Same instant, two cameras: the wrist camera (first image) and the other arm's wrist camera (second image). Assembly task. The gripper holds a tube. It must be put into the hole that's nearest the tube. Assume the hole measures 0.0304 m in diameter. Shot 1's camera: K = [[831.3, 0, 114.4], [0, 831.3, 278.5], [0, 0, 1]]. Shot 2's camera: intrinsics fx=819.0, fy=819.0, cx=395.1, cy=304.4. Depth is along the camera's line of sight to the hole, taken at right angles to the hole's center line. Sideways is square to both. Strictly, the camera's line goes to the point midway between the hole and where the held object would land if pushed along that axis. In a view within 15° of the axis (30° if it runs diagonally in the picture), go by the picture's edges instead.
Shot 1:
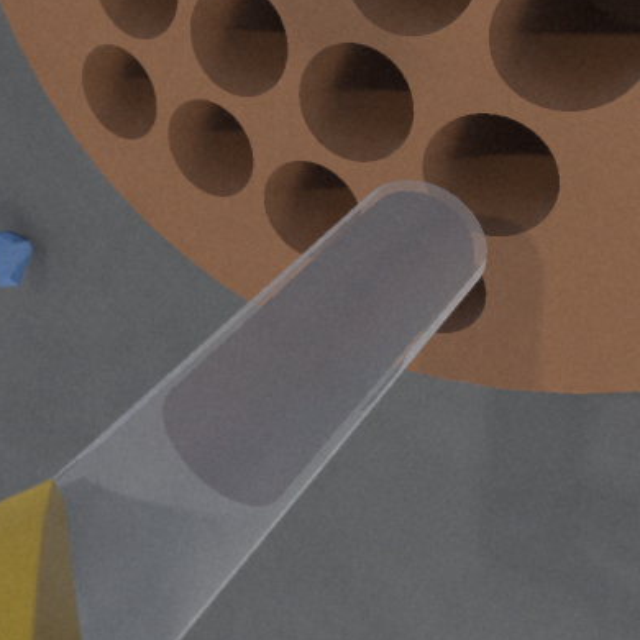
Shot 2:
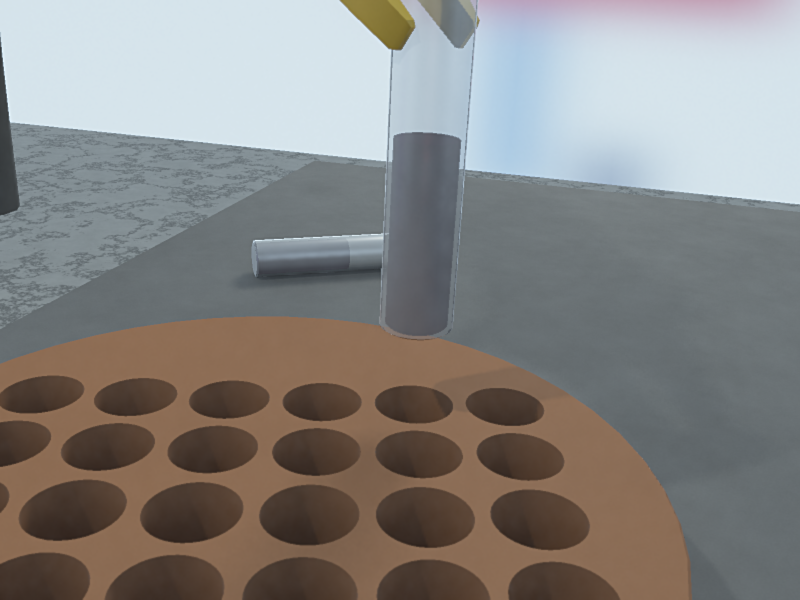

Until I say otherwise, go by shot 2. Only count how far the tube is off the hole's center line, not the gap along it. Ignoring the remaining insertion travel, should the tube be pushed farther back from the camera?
Yes.
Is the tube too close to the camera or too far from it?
Too close
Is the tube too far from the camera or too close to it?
Too close to the camera, by 0.9 mm.
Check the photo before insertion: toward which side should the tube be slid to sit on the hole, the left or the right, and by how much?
The right, 1.0 mm
